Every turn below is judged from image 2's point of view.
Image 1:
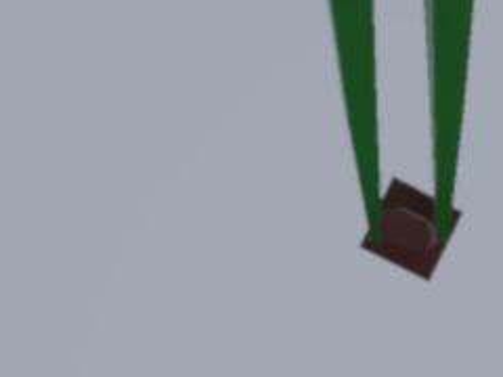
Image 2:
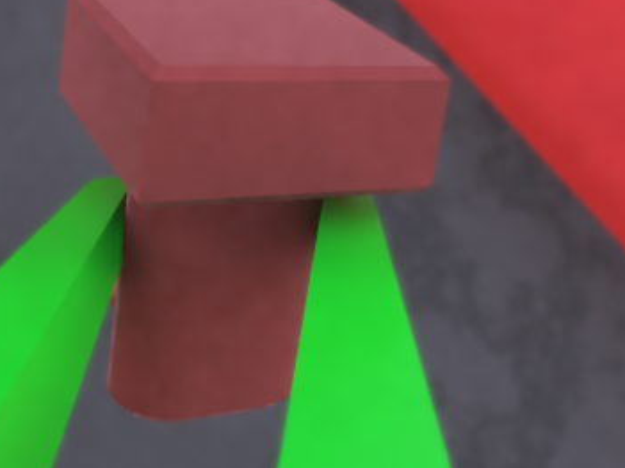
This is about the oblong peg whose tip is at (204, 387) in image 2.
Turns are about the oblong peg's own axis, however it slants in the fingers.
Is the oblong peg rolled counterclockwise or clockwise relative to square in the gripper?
counterclockwise
